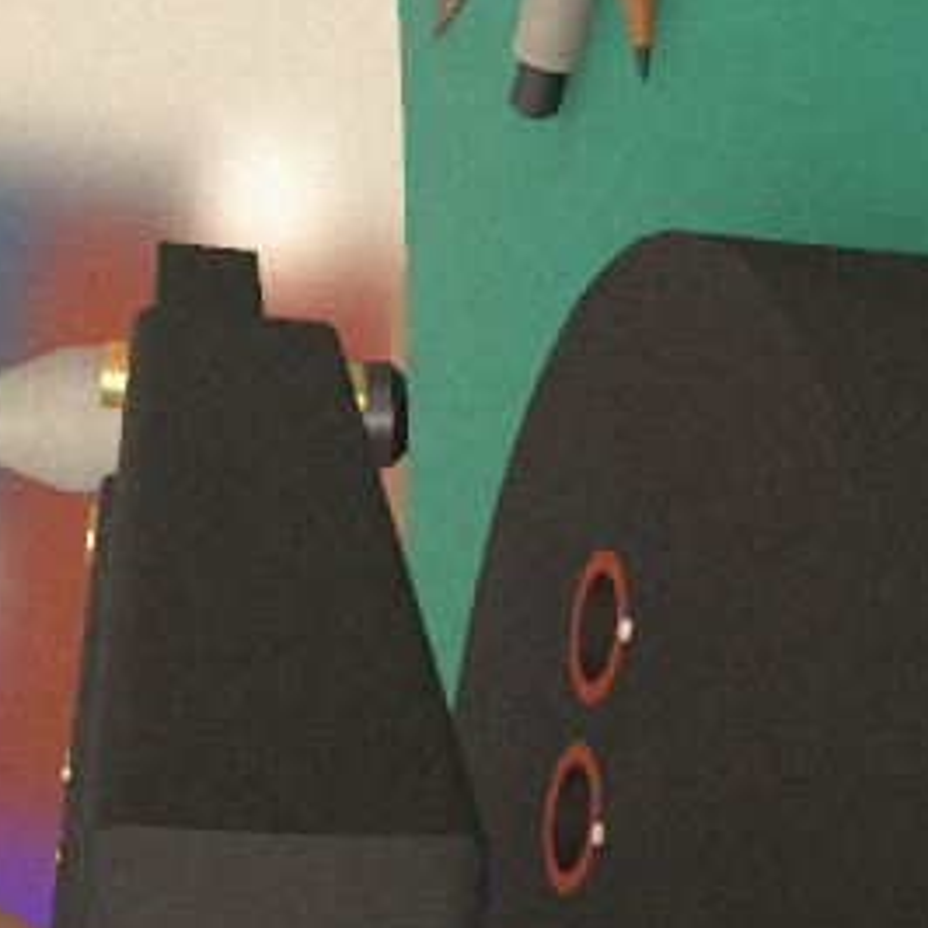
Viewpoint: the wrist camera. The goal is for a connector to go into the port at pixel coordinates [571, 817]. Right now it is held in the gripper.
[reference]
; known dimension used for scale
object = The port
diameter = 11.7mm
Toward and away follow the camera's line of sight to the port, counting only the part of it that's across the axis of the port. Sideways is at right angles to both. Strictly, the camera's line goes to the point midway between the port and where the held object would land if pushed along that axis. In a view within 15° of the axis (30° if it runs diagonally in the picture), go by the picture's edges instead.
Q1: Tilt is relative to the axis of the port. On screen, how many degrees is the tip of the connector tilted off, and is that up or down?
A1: 8.3°, up
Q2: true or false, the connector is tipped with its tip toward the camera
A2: true
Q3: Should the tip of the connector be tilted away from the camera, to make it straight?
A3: Yes
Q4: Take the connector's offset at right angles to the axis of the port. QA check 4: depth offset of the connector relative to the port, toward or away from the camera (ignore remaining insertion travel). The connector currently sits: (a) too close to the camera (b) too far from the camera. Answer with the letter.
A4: b
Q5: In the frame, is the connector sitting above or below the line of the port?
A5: Above
